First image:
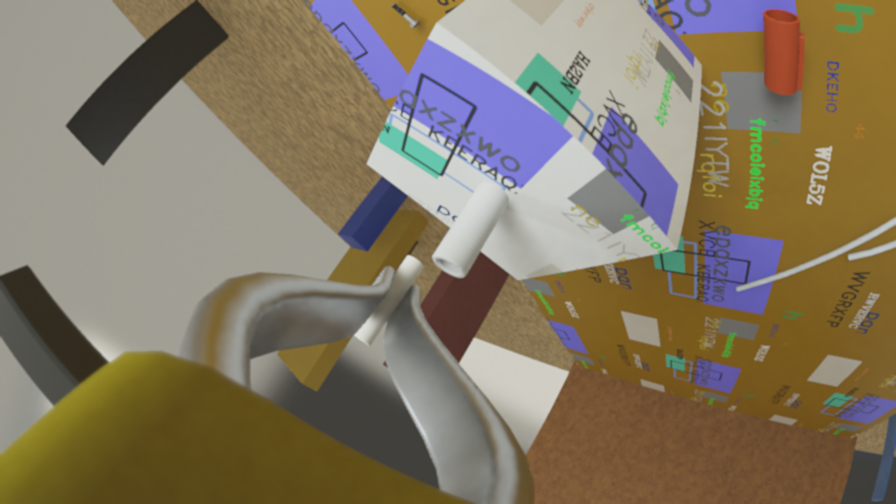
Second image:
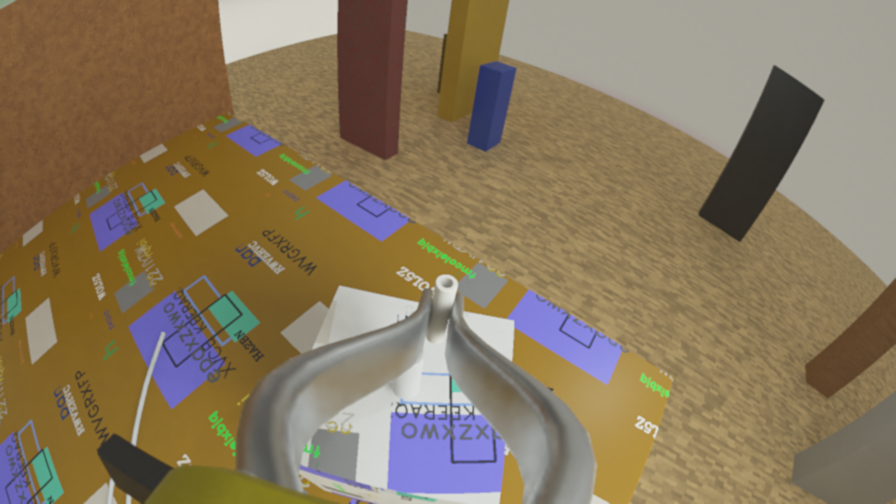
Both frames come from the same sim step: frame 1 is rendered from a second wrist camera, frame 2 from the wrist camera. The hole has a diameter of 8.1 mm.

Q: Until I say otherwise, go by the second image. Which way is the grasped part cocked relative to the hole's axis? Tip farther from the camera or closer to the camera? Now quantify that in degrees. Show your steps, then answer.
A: Tip at (435, 336)
30 mm back along its center line: (446, 285)
If it were straight, that would be at (444, 285)
The difference has a component of 0.0 px closer to the camera
At about 2.56 px/mm, that's 0.0 / 2.56 = 0.0 mm
Its back end leans asin(0.0 / 30) = 0° that way
Answer: 0 degrees
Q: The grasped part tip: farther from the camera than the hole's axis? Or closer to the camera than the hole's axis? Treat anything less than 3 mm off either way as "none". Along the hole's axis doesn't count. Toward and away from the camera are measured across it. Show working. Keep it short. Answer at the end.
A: The second image: tip at (435, 336), hole at (407, 352)
The first image: tip at (415, 261), hole at (448, 267)
Let g be the gap along the axis, d the offset away from the second image's camera, and s the offset to the right in the second image
s ≈ 9.3 mm
In the second image it looks 6.4 mm out along the axis: 0.48 g + 0.88 d - 0.06 s = 6.4
In the first image it looks 4.3 mm out along the axis: 0.95 g + 0.31 d - 0.05 s = 4.3
Solving: g = 3.0 mm, d = 6.3 mm
Answer: Farther
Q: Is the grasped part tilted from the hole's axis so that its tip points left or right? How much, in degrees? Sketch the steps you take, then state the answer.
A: Tip at (435, 336)
30 mm back along its center line: (446, 285)
If it were straight, that would be at (444, 285)
The difference has a component of 2.1 px right
At about 3.31 px/mm, that's 2.1 / 3.31 = 0.6 mm
Its back end leans asin(0.6 / 30) = 1° that way, so its tip points left
Answer: Left, 1 degree
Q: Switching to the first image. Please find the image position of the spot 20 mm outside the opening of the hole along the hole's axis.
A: (415, 319)
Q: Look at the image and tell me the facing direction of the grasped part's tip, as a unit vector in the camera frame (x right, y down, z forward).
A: [0.52, -0.78, 0.34]
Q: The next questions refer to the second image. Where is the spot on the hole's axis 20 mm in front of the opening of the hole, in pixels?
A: (409, 322)
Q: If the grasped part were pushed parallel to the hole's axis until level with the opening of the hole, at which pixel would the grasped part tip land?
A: (434, 340)
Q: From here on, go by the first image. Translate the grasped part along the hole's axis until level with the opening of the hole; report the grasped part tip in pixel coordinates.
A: (420, 254)
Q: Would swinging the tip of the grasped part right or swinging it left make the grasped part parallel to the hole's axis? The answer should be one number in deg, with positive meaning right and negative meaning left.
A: -1
